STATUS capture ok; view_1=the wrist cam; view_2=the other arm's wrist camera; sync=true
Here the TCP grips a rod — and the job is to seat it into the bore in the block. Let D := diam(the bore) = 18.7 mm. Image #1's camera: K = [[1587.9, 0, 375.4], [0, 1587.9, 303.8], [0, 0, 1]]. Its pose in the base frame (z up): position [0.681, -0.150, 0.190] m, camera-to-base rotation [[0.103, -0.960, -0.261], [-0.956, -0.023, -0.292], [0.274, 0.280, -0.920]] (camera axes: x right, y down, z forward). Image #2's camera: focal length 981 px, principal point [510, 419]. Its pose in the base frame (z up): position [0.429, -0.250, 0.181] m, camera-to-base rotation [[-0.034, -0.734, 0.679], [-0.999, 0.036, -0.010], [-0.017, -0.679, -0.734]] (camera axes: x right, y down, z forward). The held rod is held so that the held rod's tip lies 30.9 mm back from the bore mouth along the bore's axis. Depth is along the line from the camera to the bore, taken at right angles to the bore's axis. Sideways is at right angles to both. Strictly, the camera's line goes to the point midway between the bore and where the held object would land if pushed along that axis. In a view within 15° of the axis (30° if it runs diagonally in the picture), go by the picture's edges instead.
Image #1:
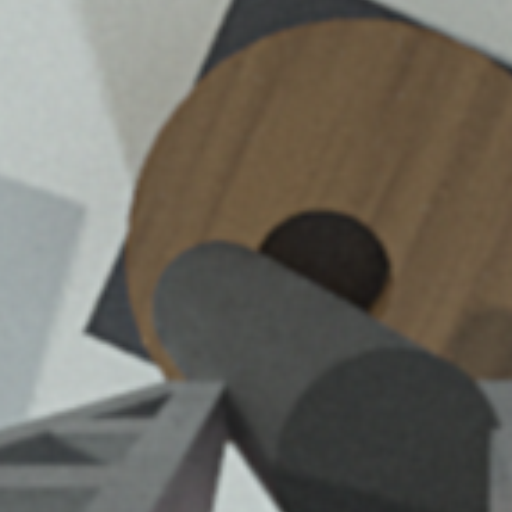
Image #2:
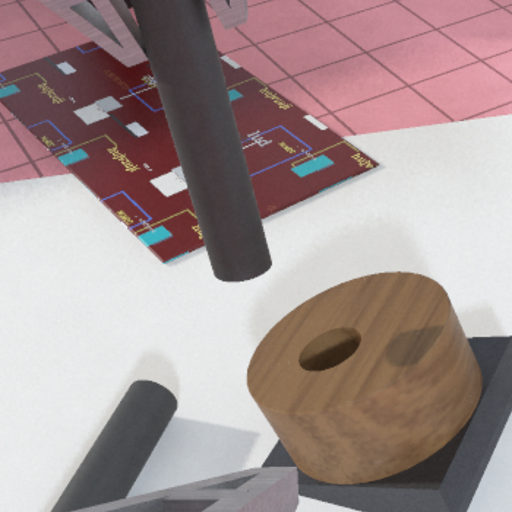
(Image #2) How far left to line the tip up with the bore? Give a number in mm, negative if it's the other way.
-9
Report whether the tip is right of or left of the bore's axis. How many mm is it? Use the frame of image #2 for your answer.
left, 9 mm
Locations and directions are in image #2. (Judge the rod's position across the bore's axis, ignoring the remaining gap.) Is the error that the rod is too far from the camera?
Yes
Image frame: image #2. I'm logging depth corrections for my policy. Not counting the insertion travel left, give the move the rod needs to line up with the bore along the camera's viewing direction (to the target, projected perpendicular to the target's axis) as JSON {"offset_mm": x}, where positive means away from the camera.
{"offset_mm": -5}
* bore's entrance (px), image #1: [321, 280]
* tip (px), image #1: [219, 307]
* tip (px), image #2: [243, 267]
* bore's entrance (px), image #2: [329, 348]
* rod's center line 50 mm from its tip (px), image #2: [188, 74]
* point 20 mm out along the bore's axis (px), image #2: [297, 291]
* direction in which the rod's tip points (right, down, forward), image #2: [0.08, 0.78, 0.62]
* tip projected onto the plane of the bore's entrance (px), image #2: [295, 357]
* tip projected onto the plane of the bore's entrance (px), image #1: [242, 269]
